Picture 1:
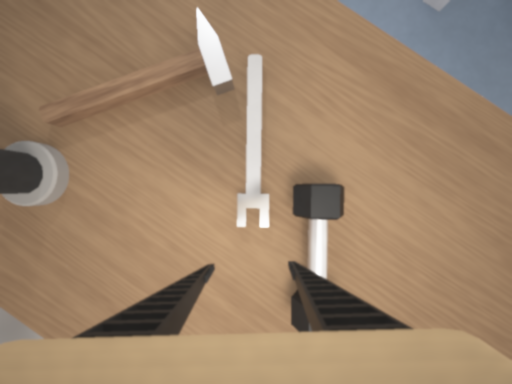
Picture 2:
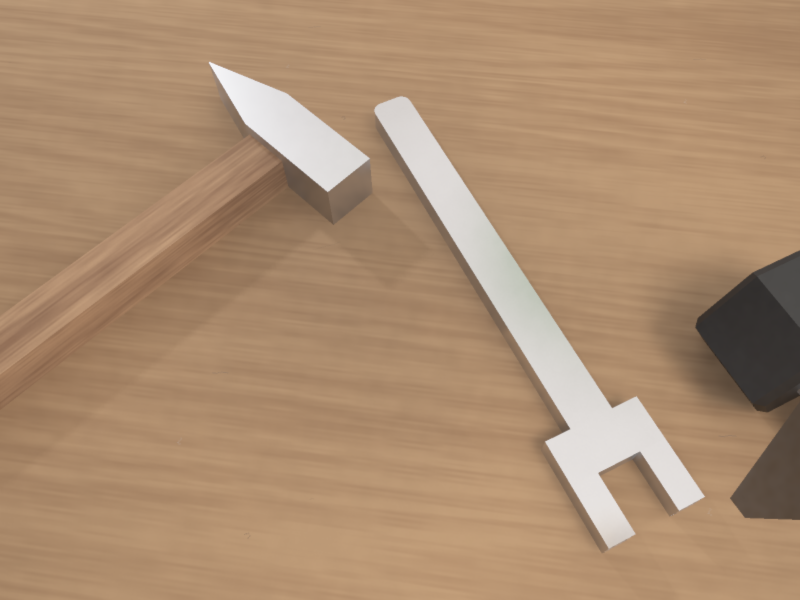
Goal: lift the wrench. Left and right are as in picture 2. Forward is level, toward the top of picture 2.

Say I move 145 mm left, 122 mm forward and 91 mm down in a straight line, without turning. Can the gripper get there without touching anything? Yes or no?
Yes
